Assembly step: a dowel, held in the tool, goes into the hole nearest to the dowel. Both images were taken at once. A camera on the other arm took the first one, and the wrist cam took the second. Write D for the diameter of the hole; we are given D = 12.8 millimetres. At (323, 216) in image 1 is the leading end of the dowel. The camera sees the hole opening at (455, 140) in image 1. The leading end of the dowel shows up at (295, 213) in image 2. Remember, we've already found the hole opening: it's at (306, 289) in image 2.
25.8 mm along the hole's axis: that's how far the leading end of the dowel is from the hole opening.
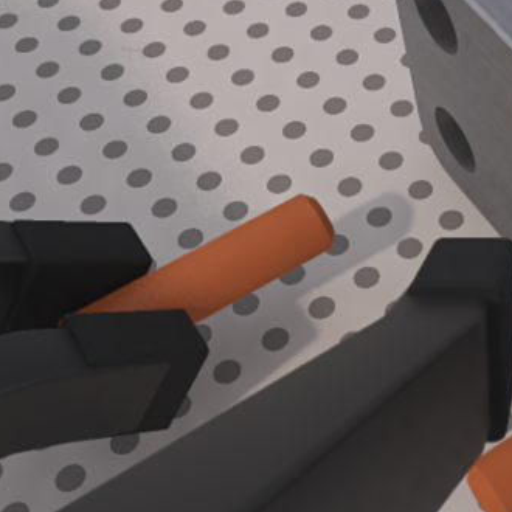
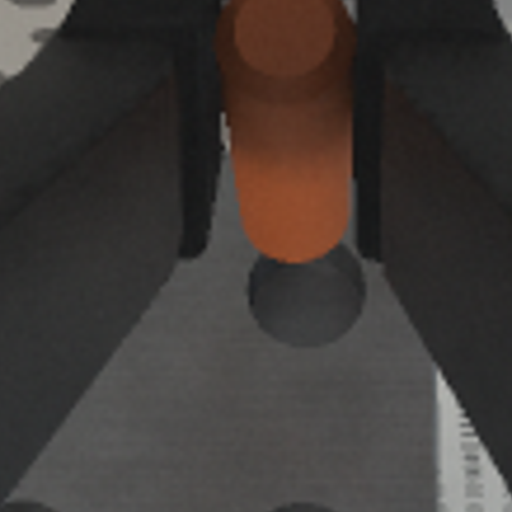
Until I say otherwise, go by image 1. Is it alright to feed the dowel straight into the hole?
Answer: Yes. It's lined up and straight, so push it straight in.
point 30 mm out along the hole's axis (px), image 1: (298, 224)
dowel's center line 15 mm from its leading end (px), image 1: (240, 262)
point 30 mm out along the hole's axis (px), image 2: (303, 202)
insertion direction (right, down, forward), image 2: [-0.01, 0.44, 0.90]
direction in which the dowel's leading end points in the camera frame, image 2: [-0.01, 0.43, 0.90]
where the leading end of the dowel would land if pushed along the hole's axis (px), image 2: (299, 286)
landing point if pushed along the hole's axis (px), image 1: (457, 143)
